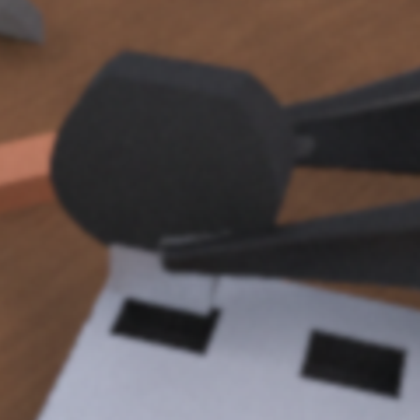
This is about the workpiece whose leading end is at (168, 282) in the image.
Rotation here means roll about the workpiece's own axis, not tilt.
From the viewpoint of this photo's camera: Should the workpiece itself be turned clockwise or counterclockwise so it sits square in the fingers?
Counterclockwise
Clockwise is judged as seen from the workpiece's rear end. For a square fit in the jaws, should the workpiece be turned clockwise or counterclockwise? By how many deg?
Counterclockwise, 27°
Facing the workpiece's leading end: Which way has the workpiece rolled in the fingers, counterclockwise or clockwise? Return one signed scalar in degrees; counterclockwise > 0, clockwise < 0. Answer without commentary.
+27
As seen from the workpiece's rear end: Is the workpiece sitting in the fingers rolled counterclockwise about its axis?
No
